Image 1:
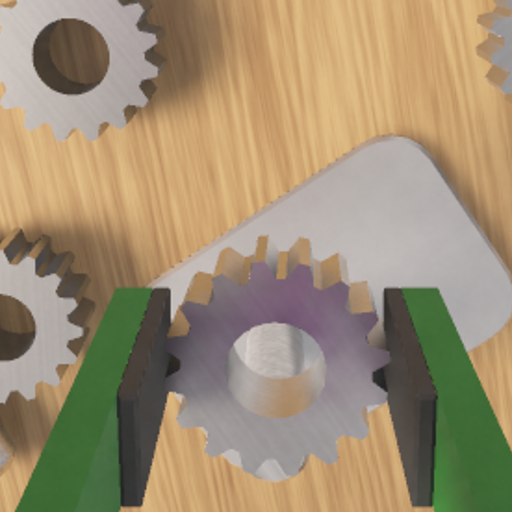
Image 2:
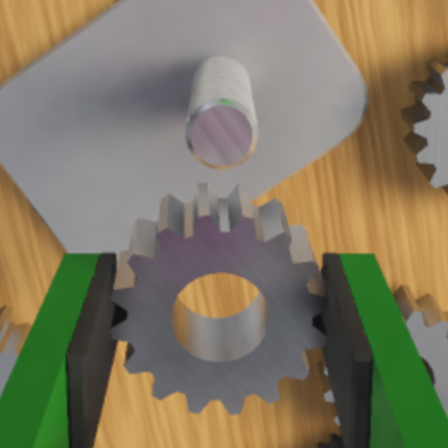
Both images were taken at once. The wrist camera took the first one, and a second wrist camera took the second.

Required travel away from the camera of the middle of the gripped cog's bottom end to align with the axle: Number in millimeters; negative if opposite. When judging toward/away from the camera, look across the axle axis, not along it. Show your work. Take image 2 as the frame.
Image 2: leading end at (217, 277), axle at (221, 135)
Image 1: leading end at (278, 335), axle at (274, 453)
Let g be the gap along the axis, d the offset away from image 2's camera, and s the offset to the right in image 2
s ≈ -0.6 mm
In image 2 it looks 21.1 mm out along the axis: 0.24 g + 0.97 d + 0.01 s = 21.1
In image 1 it looks -16.4 mm out along the axis: 0.5 g - 0.86 d + 0.01 s = -16.4
Solving: g = 3.3 mm, d = 21.0 mm
So: -21.0
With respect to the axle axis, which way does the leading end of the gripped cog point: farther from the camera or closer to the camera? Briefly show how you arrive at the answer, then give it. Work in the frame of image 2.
If it were straight, the gripped cog would be seen about 22° from end-on
It's seen about 25° from end-on
Its rear end leans 25 - 22 = 3° farther from the camera, so its leading end points closer to the camera
So: closer
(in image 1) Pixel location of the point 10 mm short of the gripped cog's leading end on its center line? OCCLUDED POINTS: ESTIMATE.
(276, 362)
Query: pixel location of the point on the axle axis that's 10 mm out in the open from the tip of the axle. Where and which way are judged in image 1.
(274, 490)
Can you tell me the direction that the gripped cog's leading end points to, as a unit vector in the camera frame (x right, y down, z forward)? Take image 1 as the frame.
[0.03, -0.18, 0.98]
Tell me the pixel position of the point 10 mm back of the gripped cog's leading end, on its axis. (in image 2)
(219, 308)
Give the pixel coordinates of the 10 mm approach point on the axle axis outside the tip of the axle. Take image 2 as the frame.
(221, 152)
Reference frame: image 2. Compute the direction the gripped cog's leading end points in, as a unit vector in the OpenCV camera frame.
[-0.03, -0.27, 0.96]
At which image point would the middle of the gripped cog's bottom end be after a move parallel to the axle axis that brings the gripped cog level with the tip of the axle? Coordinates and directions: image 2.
(217, 268)
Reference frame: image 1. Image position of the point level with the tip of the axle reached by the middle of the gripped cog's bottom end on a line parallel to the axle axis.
(278, 326)
